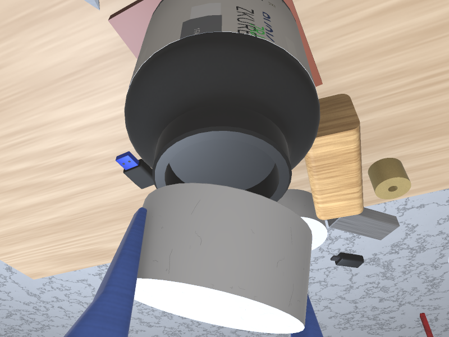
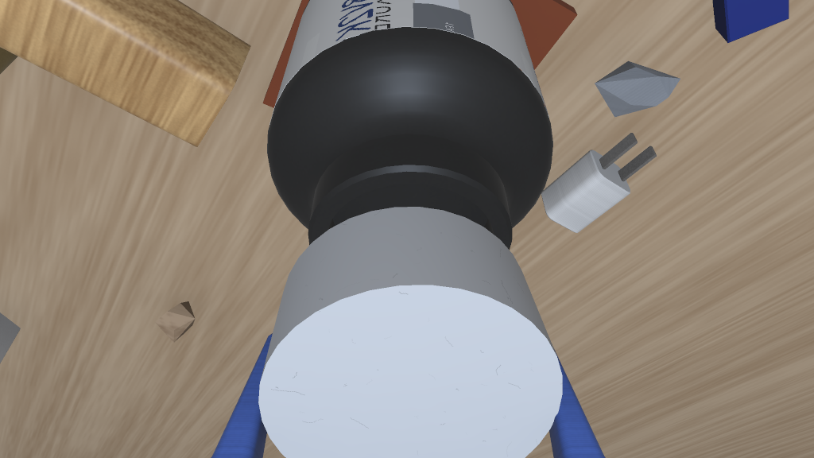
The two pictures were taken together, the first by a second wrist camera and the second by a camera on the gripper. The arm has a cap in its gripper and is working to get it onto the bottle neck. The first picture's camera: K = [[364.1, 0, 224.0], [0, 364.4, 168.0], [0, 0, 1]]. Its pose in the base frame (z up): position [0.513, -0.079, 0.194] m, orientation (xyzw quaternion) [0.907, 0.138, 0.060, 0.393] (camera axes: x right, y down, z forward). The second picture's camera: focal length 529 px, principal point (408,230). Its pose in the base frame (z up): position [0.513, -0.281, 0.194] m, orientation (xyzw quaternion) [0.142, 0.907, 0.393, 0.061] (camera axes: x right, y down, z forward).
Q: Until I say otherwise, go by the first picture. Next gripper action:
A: Tilt the cap's rear end 12° right and 12° closer to the camera, pivoting on its leading end. Shift the cap 2 mm left. Then guide it straight on.
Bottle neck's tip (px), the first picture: (222,181)
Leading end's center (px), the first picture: (226,225)
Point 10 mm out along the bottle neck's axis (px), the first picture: (221,202)
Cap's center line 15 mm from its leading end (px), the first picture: (217,267)
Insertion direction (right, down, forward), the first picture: [0.00, -0.73, 0.68]
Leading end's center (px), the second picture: (405,314)
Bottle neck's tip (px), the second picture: (410,246)
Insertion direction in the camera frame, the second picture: [0.00, -0.73, 0.68]
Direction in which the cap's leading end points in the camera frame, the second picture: [-0.05, -0.50, 0.86]
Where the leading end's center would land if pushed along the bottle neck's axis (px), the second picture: (406,249)
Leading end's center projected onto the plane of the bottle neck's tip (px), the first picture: (226,181)
